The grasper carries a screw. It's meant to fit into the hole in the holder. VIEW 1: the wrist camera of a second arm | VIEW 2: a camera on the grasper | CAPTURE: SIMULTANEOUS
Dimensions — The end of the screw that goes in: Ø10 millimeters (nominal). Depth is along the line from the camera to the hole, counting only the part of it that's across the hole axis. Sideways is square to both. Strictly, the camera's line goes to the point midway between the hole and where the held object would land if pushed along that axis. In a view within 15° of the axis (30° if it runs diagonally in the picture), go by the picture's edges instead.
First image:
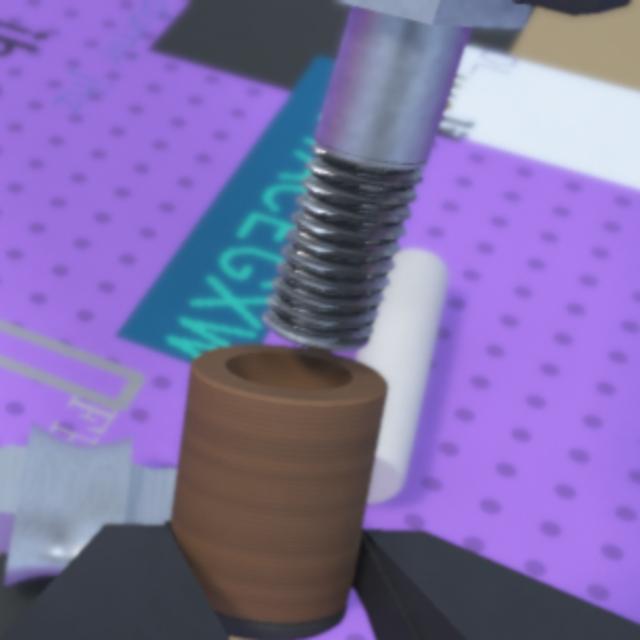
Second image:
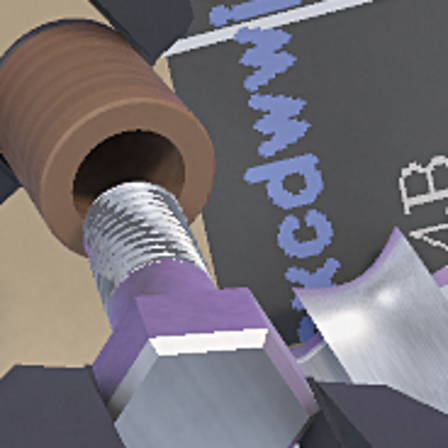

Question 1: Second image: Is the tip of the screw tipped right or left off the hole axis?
right

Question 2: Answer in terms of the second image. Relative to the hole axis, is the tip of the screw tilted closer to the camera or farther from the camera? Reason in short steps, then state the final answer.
Tip at (131,225)
30 mm back along its center line: (190,379)
If it were straight, that would be at (243,381)
The difference has a component of 28.5 px closer to the camera
At about 9.65 px/mm, that's 28.5 / 9.65 = 3.0 mm
Its back end leans asin(3.0 / 30) = 6° that way, so its tip points farther from the camera
Final answer: farther

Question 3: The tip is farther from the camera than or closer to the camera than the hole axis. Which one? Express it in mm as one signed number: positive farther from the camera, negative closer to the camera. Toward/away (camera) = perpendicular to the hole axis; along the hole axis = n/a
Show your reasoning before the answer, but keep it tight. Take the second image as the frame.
The second image: tip at (131,225), hole at (128,183)
The first image: tip at (315,331), hole at (288,370)
Let g be the gap along the axis, d the offset away from the second image's camera, and s the offset to the right in the second image
s ≈ -2.1 mm
In the second image it looks 3.5 mm out along the axis: 0.51 g + 0.86 d + 0.01 s = 3.5
In the first image it looks 3.8 mm out along the axis: 0.96 g + 0.28 d - 0.04 s = 3.8
Solving: g = 3.2 mm, d = 2.2 mm
Final answer: 2.2

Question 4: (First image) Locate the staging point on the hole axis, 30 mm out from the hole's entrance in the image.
(342,26)

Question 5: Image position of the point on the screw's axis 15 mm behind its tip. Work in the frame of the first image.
(363,172)

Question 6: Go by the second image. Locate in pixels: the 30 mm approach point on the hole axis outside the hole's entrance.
(238,330)

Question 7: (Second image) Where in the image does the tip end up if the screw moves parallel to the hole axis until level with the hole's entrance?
(121,211)

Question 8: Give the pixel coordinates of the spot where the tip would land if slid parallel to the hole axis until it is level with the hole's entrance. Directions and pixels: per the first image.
(309,365)

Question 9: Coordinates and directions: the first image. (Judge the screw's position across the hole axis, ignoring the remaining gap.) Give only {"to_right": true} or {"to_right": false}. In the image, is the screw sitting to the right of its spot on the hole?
{"to_right": true}

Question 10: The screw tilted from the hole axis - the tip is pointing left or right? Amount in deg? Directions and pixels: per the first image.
7° left
